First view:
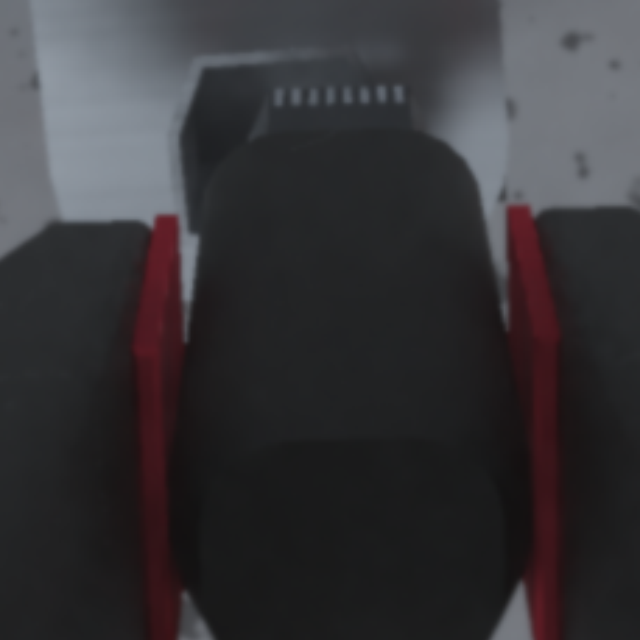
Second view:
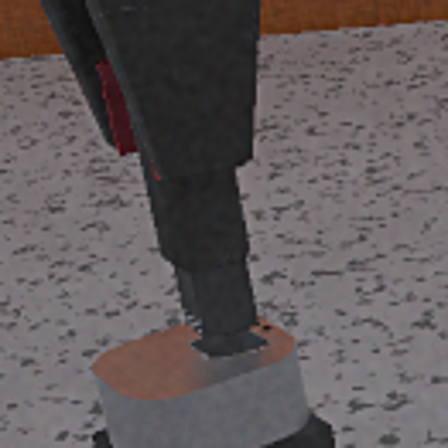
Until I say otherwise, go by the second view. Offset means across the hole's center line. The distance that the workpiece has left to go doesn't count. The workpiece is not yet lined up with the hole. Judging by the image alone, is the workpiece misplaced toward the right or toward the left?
Toward the left
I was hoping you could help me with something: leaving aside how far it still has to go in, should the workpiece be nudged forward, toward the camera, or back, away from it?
forward
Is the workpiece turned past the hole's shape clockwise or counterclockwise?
clockwise
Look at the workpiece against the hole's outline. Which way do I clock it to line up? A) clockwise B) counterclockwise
B
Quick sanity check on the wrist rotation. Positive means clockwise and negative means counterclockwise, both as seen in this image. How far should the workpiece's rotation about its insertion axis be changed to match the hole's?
-3°
